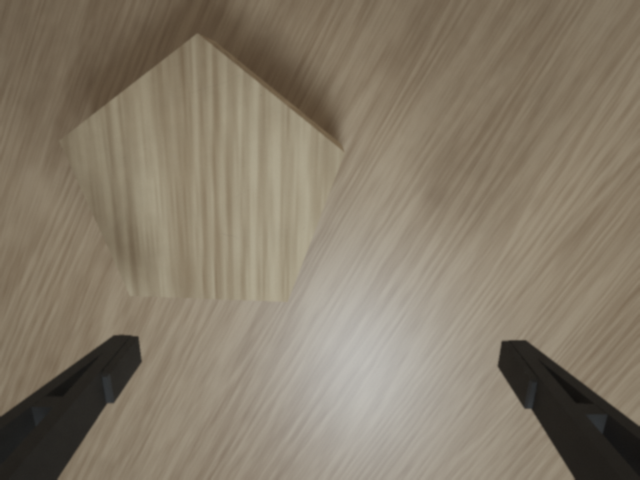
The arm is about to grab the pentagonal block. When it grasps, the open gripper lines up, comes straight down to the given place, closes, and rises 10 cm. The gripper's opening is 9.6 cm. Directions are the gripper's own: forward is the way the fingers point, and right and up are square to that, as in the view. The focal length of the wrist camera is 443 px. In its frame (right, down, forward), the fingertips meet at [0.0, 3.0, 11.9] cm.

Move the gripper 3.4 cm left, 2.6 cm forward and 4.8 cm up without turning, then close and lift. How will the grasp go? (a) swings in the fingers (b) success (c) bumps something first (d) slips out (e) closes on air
b

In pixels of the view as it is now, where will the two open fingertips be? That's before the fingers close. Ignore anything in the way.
[37, 155] and [368, 159]
